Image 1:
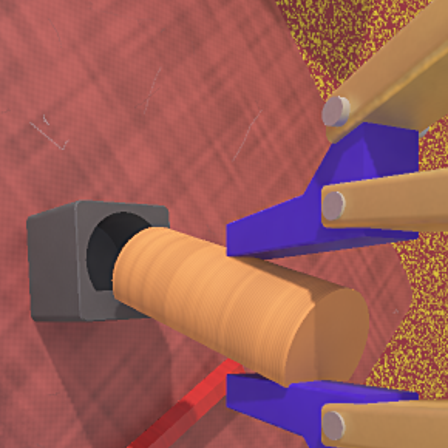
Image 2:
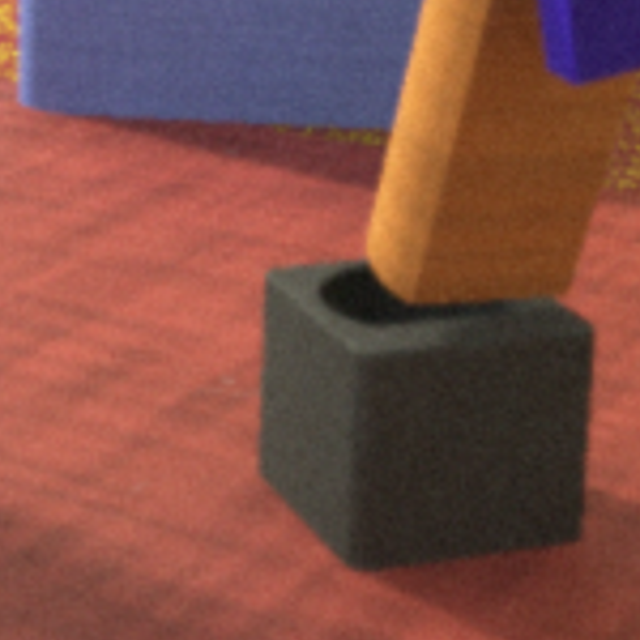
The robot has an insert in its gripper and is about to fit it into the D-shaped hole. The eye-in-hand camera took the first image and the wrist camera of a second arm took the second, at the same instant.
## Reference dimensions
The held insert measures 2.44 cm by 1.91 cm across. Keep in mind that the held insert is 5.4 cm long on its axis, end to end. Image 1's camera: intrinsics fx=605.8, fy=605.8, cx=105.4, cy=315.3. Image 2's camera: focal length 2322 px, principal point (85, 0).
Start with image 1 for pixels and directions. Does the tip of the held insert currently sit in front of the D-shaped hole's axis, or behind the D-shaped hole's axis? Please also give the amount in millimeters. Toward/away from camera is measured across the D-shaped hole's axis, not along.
3.2 mm behind
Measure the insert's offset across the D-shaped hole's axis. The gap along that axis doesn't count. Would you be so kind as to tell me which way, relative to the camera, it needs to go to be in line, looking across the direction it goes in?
Toward the camera
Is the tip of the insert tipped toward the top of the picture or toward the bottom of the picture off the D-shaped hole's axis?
up
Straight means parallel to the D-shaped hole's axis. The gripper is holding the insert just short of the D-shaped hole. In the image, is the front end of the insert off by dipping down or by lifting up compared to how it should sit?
up
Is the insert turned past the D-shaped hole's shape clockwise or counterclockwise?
clockwise
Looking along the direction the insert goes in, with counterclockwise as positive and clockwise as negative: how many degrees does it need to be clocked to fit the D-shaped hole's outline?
3°
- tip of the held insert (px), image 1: (151, 273)
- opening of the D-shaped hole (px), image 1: (127, 261)
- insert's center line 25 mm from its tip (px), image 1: (219, 302)
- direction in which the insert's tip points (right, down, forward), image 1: [-0.56, -0.32, 0.76]
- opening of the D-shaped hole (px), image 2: (425, 297)
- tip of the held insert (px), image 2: (468, 262)
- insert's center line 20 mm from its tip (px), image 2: (506, 123)
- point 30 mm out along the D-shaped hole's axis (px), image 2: (437, 54)
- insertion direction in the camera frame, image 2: [-0.02, 0.98, 0.22]
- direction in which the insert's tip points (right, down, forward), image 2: [-0.13, 0.85, 0.51]
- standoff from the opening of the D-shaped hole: 5.2 mm
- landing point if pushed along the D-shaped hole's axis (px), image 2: (466, 304)
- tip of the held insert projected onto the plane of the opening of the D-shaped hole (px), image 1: (138, 274)
